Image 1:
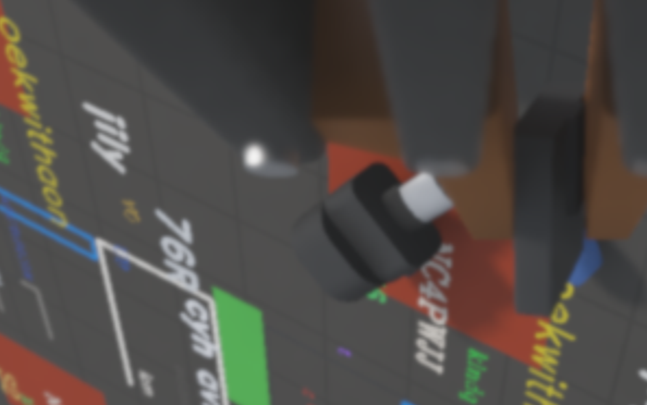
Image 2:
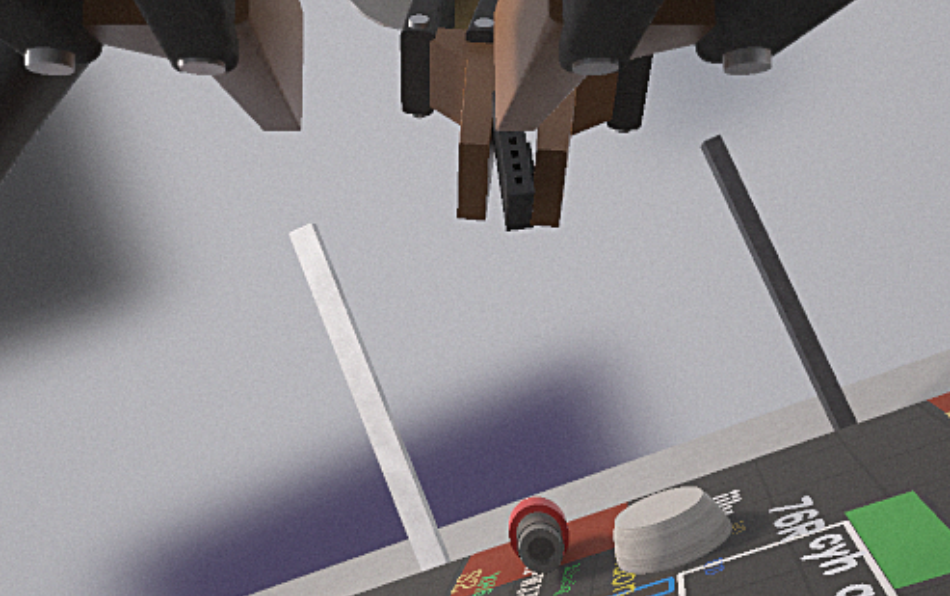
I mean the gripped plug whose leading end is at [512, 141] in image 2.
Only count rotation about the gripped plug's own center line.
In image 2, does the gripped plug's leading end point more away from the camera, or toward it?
toward
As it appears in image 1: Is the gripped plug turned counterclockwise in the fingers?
no
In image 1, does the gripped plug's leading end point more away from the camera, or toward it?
away
